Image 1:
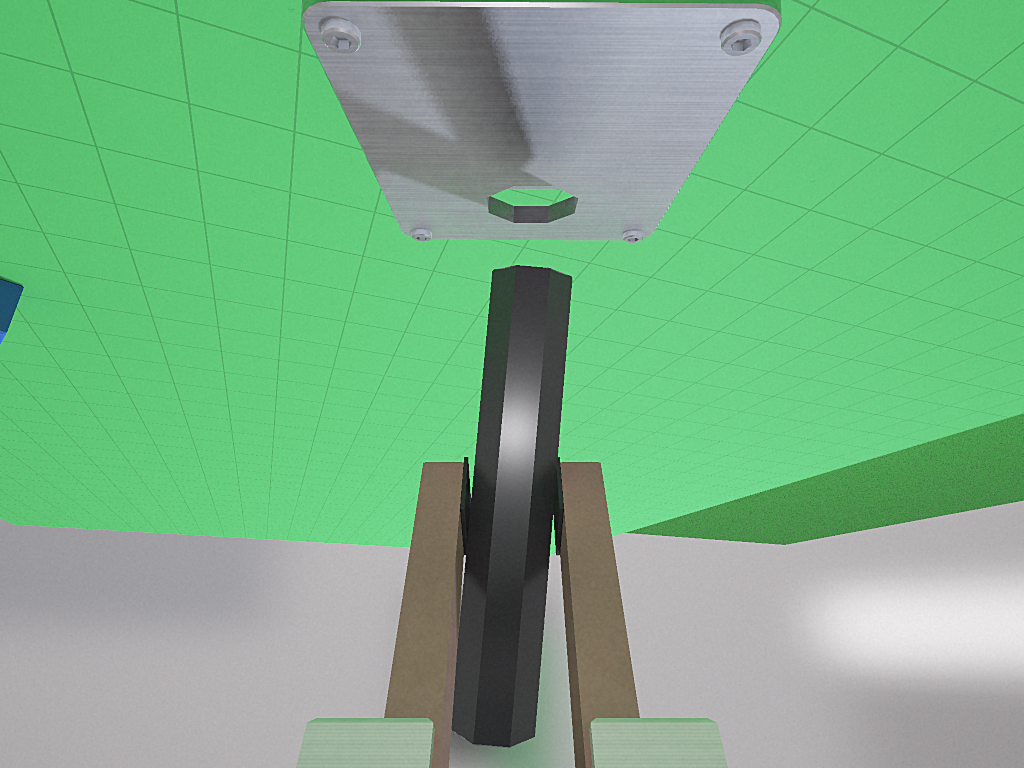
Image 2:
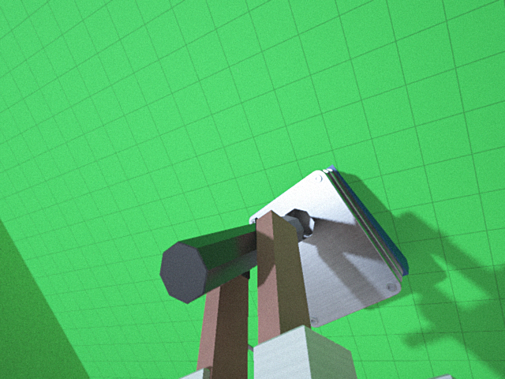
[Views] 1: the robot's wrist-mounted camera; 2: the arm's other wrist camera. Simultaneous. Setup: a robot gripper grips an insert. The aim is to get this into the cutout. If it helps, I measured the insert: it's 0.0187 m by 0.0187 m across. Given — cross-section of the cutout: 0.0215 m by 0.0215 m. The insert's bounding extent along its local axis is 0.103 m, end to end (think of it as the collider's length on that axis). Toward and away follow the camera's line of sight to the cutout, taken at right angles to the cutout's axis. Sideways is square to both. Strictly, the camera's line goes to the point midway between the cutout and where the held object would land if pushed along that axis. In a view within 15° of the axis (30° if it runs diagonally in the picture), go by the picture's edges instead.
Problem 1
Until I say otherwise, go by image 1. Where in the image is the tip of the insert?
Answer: (532, 276)
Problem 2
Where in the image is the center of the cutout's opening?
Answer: (532, 205)
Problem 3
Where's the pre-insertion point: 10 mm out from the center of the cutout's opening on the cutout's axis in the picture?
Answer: (532, 245)
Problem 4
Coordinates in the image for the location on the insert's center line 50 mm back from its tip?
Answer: (513, 488)
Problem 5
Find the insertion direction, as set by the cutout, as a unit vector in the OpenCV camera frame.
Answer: [0.01, -0.99, 0.12]
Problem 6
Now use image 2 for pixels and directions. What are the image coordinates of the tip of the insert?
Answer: (288, 231)
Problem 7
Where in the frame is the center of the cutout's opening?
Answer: (298, 224)
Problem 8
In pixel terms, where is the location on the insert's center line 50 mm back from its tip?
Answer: (254, 244)
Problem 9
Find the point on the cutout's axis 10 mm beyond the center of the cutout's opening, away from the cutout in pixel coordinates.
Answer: (292, 227)
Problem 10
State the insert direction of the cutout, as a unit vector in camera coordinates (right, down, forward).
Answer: [0.48, -0.08, 0.87]
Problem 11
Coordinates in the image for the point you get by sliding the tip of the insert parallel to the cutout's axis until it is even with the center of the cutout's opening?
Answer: (298, 225)
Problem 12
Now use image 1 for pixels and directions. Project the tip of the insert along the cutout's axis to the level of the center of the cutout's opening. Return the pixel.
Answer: (532, 204)
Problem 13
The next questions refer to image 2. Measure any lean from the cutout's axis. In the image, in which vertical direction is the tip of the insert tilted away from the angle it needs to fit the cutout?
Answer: Down
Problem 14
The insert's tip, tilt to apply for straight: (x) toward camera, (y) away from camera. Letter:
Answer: x
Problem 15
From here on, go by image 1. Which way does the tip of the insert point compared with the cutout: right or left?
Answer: Right
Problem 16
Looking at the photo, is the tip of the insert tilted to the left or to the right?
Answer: To the right.
